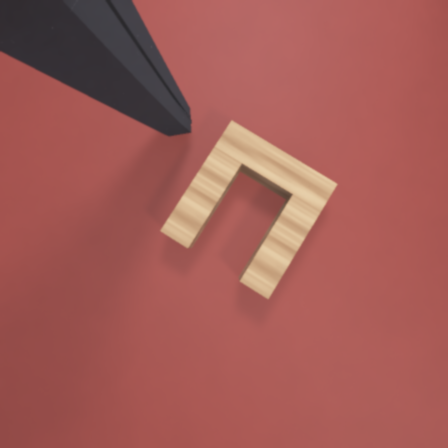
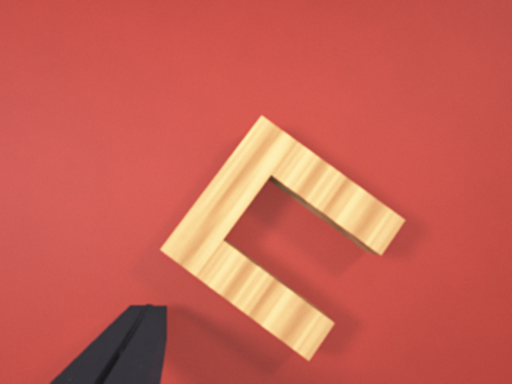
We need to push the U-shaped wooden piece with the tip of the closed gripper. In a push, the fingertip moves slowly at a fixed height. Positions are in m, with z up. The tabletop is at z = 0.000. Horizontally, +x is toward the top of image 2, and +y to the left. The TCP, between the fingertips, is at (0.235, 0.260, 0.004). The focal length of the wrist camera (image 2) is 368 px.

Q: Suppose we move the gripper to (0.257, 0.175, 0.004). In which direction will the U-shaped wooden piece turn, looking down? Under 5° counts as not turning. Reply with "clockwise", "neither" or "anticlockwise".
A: anticlockwise

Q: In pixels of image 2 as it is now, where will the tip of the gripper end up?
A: (326, 272)

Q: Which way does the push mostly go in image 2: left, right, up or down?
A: right

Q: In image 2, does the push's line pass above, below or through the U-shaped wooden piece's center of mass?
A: Below it

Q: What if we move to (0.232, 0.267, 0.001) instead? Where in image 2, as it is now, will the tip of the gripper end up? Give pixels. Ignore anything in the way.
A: (136, 324)

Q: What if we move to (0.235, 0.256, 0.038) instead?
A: (137, 341)
